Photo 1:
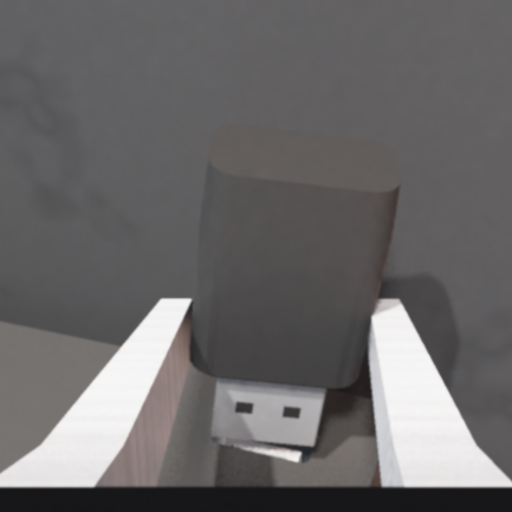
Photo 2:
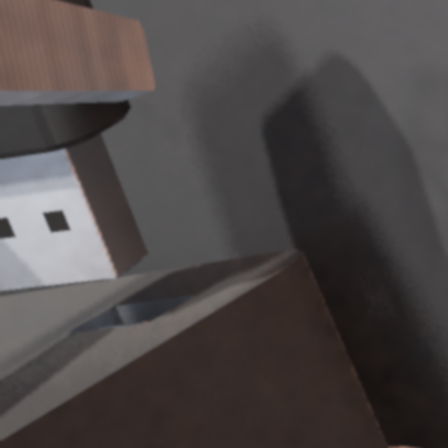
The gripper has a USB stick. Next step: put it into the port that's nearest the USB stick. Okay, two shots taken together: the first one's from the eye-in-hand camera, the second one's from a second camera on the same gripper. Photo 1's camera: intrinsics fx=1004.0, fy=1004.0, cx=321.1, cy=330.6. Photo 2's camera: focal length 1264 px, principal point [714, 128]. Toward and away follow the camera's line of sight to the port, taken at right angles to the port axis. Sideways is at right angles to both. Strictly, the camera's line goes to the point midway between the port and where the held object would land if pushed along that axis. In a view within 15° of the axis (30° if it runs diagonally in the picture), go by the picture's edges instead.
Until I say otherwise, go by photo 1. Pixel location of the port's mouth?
[264, 438]

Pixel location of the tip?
[263, 428]

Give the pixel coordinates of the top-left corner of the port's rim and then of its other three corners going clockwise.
[224, 413], [319, 434], [307, 463], [209, 441]

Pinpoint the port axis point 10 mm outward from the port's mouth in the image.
[261, 377]

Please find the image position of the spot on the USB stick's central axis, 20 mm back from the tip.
[283, 301]

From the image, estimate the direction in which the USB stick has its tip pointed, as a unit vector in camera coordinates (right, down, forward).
[-0.14, 0.72, 0.68]

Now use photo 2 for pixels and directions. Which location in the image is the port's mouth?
[129, 314]

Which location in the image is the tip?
[73, 274]

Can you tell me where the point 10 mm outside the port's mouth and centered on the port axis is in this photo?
[80, 210]

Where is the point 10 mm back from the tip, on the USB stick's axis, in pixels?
[27, 165]

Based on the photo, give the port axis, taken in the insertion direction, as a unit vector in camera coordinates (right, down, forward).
[0.32, 0.92, 0.22]

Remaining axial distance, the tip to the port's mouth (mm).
5.7 mm

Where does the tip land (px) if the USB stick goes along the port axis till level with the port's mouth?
[102, 334]

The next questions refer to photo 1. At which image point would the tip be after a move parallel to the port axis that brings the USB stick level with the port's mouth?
[265, 461]

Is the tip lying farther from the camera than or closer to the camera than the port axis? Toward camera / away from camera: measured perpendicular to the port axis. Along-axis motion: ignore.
closer

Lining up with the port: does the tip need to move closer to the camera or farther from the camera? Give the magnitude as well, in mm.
4.0 mm farther

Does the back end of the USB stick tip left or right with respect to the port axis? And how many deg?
8° right

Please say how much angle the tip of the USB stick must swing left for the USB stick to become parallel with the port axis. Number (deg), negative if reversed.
-8

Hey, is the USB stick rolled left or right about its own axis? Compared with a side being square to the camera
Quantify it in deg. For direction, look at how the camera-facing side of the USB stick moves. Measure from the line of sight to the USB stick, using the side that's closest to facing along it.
4° right

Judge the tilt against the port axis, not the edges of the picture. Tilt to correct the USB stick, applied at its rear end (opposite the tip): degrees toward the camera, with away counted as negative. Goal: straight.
-5°

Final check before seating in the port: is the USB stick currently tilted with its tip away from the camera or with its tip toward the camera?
It is tilted with its tip 5° away from the camera.

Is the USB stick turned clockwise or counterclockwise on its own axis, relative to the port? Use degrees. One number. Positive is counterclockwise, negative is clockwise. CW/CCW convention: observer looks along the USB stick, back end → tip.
17

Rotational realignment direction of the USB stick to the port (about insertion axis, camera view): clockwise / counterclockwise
clockwise
